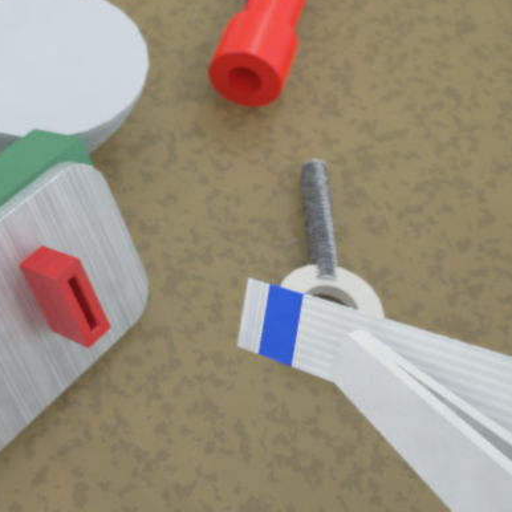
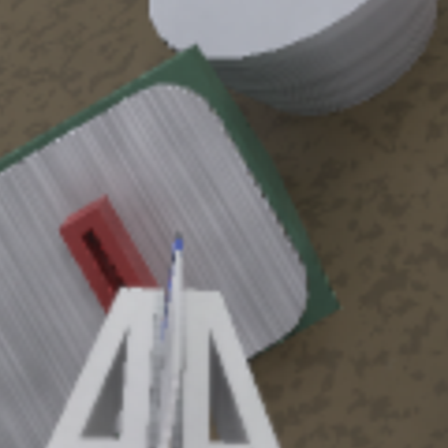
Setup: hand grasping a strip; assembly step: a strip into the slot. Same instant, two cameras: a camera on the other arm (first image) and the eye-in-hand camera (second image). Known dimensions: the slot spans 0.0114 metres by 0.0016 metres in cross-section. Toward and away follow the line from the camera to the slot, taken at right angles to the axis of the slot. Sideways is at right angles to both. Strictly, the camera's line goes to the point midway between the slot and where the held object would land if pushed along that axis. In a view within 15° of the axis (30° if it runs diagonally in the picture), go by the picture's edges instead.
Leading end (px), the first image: (244,311)
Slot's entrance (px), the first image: (84,304)
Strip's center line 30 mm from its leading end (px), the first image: (427,374)
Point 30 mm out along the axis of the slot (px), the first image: (210,357)
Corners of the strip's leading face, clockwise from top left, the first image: (248,277), (251,277), (240,345), (237,345)
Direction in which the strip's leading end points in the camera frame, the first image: [-0.66, -0.12, 0.74]
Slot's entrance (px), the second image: (108,273)
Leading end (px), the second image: (172,280)
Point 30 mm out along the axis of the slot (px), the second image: (82,327)
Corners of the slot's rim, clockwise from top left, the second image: (80,236), (91,230), (137,309), (126,315)
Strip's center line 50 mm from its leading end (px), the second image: (168,411)
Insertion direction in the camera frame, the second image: [0.05, 0.03, 1.00]
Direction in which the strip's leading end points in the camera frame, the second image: [-0.01, 0.01, 1.00]
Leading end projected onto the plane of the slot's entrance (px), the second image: (185,236)
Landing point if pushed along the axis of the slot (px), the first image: (127,270)

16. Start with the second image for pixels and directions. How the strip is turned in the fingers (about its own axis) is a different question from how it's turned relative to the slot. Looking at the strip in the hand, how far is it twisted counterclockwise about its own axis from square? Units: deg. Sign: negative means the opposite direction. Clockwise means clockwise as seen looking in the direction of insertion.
-6

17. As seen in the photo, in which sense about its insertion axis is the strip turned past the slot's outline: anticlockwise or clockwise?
clockwise

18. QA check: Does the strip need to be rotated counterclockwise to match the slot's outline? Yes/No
Yes

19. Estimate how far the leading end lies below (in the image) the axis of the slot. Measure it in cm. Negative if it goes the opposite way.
-0.5

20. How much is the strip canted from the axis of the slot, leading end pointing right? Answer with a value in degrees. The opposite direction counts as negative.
-3

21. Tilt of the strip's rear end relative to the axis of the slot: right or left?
Right

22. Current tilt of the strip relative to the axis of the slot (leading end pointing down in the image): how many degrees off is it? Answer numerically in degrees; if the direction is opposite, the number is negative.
-1
